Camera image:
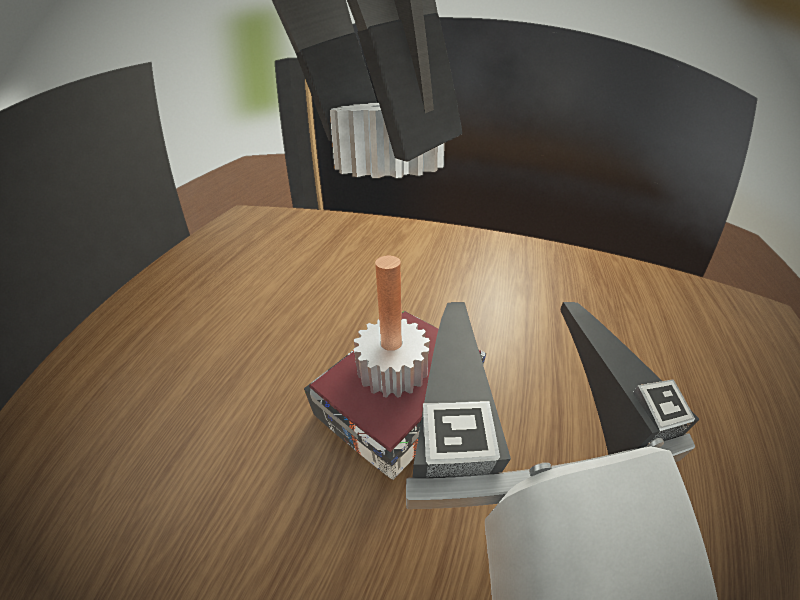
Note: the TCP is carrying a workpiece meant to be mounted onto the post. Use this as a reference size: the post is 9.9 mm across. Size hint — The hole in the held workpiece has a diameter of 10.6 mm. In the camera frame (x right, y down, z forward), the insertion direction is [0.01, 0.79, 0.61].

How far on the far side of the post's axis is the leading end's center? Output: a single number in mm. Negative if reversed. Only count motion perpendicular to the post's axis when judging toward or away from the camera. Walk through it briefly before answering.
Leading end at (389, 163), post at (387, 262)
Gap along the axis ≈ 39.8 mm
Pushed straight on, it lands at (392, 263)
Its miss has a component of 1.8 px nearer to the camera
Scale that way ≈ 1.33 px/mm
Offset = 1.8 / 1.33 = 1.4 mm
Answer: -1.4
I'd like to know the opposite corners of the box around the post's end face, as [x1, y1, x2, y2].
[375, 255, 400, 268]
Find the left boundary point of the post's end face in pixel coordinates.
(375, 262)
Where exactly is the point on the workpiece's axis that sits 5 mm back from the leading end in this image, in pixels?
(388, 148)
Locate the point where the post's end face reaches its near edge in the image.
(388, 268)
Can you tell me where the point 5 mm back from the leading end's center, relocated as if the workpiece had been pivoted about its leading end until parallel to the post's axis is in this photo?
(388, 148)
